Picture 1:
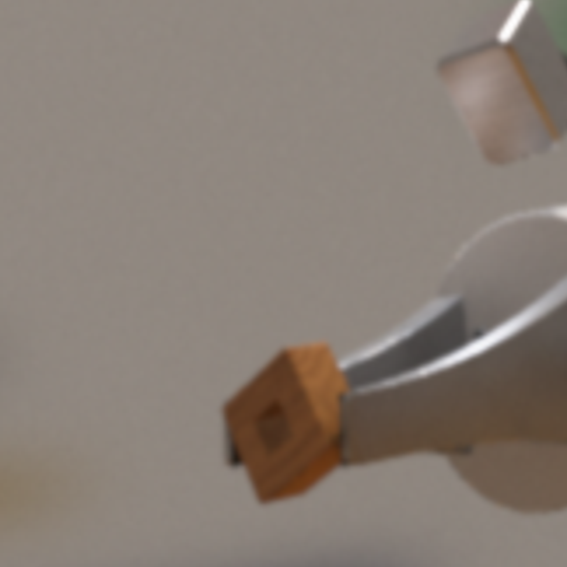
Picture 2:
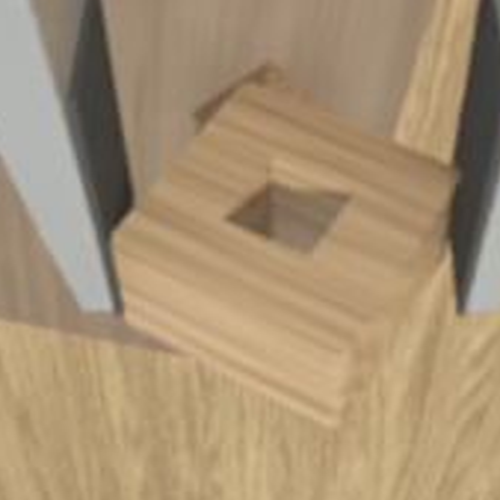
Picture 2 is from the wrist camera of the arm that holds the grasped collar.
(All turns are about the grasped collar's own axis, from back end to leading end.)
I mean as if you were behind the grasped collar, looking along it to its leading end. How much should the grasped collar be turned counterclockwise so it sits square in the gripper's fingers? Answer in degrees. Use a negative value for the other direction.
30
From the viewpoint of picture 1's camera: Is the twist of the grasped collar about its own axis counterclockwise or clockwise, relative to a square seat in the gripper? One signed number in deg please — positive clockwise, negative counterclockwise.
-30
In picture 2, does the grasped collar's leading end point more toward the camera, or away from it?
away
